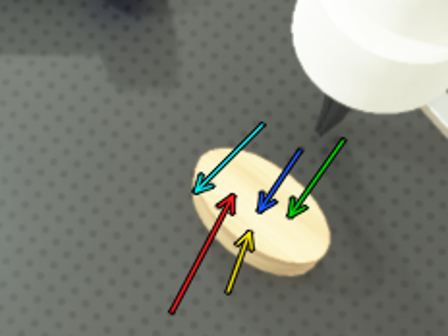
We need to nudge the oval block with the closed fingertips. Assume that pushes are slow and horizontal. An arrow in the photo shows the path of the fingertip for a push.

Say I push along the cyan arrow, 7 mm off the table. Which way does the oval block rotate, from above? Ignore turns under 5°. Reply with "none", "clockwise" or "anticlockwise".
anticlockwise
